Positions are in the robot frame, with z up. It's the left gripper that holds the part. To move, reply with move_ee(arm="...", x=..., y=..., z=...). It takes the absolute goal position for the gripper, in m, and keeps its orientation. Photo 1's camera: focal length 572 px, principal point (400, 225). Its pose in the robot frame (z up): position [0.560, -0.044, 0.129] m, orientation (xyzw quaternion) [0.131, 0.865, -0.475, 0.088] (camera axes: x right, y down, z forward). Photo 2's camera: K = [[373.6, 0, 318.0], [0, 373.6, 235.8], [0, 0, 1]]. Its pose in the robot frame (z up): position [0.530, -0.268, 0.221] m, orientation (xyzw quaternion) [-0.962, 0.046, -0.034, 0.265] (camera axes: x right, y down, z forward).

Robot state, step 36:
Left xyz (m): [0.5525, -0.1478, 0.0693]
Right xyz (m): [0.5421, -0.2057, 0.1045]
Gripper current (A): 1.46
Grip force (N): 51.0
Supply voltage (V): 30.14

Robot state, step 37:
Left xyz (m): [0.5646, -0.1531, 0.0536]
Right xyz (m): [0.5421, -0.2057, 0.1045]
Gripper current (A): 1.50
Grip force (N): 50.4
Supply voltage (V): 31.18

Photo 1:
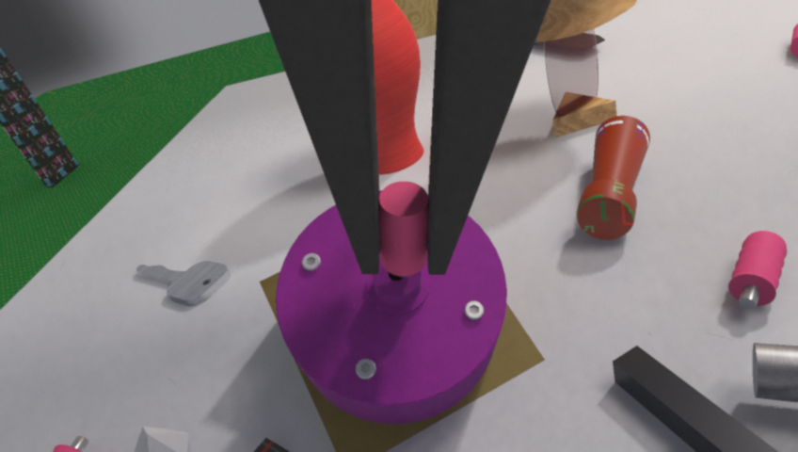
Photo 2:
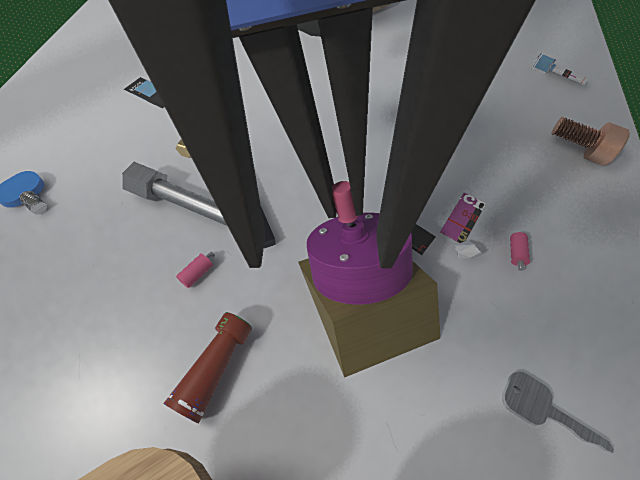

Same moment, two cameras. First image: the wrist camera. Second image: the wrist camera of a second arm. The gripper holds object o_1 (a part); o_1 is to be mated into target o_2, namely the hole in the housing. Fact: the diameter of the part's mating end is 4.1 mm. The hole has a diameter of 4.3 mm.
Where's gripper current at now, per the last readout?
1.50 A
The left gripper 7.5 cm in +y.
move_ee(arm="left", x=0.5646, y=-0.0781, z=0.0536)
